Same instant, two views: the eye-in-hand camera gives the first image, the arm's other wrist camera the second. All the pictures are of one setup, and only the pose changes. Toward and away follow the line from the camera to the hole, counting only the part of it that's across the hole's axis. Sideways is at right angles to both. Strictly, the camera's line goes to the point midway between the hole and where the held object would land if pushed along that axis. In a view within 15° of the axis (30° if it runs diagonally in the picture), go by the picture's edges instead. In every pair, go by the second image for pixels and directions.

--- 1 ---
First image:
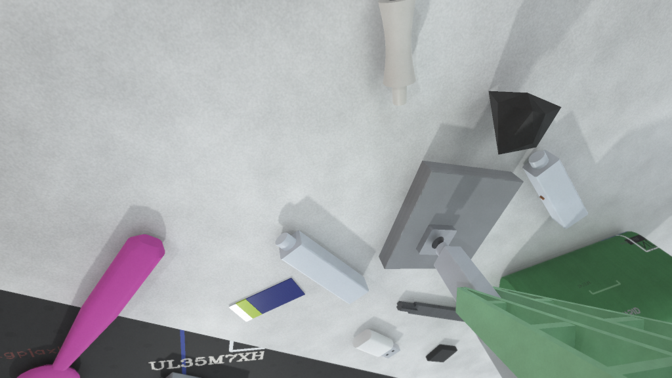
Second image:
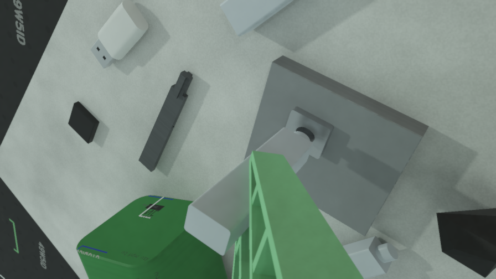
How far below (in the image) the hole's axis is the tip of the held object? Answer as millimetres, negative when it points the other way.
0.0
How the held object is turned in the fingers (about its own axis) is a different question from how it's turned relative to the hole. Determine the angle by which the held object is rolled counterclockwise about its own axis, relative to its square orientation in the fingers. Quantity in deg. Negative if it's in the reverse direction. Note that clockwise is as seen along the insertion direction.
0
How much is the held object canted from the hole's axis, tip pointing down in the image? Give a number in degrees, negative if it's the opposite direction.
0
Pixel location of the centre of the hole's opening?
[305, 134]
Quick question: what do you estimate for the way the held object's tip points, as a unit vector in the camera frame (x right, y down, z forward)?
[0.53, -0.41, 0.74]

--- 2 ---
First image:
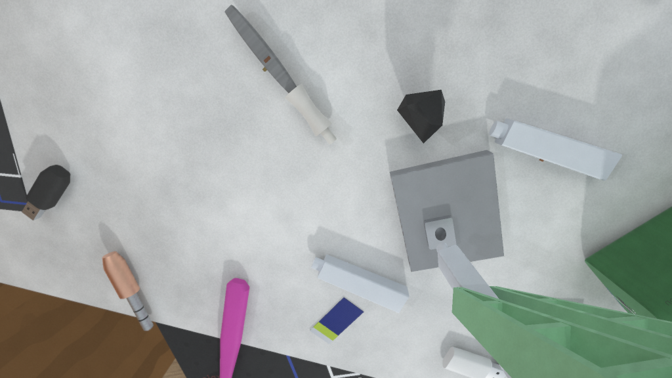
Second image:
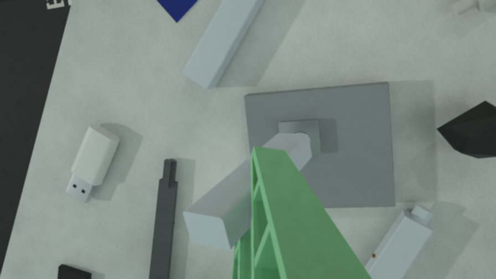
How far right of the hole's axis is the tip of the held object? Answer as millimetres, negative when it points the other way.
2.8
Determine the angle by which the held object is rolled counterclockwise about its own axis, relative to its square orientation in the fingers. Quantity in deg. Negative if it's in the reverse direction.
29
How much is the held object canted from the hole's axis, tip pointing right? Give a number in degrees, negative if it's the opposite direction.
19
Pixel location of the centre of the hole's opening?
[299, 138]
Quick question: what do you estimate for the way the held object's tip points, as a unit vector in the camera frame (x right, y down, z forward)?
[0.53, -0.41, 0.74]

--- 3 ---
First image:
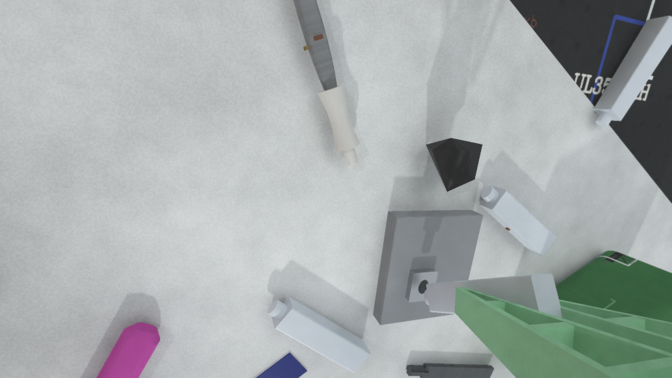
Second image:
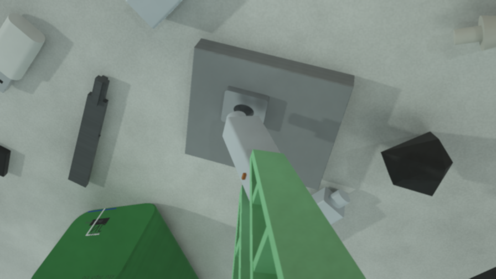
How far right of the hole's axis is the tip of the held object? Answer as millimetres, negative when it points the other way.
-1.8
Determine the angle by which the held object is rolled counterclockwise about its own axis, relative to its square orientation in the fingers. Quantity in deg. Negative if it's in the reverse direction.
1
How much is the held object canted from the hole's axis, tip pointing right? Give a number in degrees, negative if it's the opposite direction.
-33
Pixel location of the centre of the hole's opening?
[243, 111]
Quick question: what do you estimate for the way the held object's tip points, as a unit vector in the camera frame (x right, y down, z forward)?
[-0.32, -0.66, 0.68]
